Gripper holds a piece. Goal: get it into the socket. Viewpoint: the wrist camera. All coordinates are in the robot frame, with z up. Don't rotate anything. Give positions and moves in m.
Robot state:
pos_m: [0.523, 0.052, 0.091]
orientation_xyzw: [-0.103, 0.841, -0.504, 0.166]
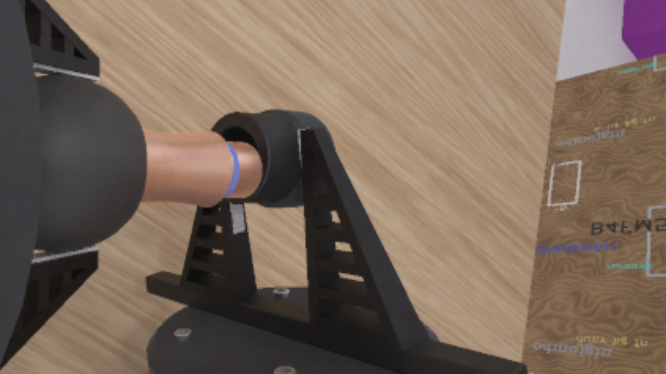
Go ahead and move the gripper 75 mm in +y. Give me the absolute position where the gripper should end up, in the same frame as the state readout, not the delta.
[0.523, 0.127, 0.091]
